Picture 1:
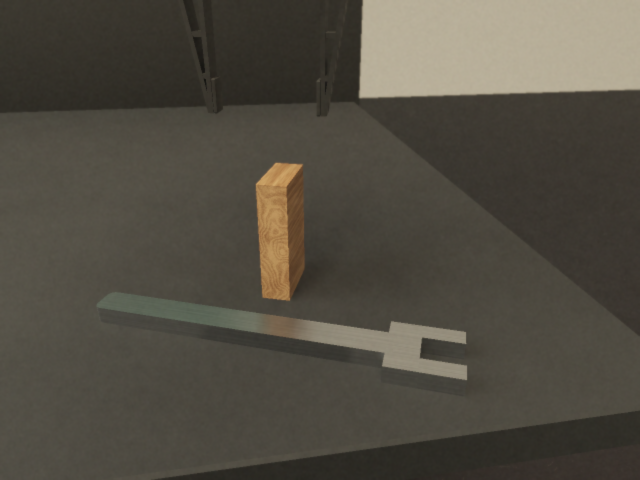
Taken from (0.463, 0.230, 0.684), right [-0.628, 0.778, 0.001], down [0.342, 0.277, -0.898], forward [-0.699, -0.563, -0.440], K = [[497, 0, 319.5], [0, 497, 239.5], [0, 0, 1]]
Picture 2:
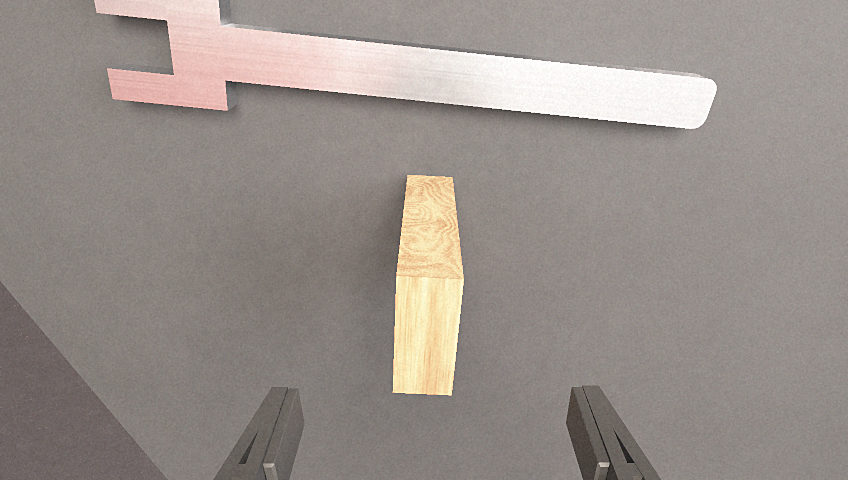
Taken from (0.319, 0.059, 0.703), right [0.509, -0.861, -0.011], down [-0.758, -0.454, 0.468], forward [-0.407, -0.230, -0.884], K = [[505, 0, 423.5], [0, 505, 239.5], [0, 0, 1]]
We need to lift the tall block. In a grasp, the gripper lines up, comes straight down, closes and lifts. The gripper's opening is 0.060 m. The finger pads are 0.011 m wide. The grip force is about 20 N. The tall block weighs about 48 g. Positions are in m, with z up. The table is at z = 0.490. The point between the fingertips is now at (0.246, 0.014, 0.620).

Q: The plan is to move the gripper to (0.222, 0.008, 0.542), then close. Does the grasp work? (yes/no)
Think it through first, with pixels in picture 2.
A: Open fingertips: (334, 296) and (491, 295)
Their height above the table: 0.052 m
Way in: clear.
The fingers overlap it by 0.033 m from their tips.
Width at the pads: 0.021 m
Once gripped, the pads press on it head-on.
Weight: about 48 g
Center of mass: (426, 270), 0.006 m horizontally from the middle of where it's gripped
The pads can hold that.
Answer: yes

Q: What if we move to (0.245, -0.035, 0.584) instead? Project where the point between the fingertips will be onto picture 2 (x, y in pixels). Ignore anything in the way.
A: (567, 378)

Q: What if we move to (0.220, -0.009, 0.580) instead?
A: (451, 388)

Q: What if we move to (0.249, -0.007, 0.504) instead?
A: (476, 216)

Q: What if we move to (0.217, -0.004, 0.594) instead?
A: (434, 421)

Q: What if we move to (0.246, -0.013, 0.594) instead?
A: (514, 372)

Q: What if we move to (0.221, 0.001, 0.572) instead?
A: (427, 357)
